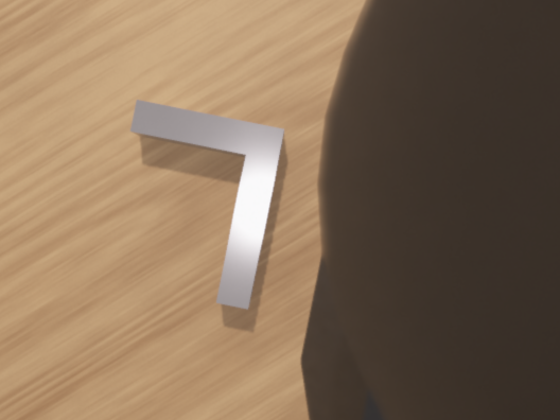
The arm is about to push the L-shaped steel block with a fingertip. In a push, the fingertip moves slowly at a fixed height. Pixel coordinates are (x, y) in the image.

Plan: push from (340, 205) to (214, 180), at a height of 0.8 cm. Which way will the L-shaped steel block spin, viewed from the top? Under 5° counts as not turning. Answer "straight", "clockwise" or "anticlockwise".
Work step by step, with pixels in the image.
In the image, it goes mostly left.
The center of mass is at (228, 181).
The push's line passes through the center of mass.
Pushing left, through the center of mass, slides it with almost no turn.
Answer: straight
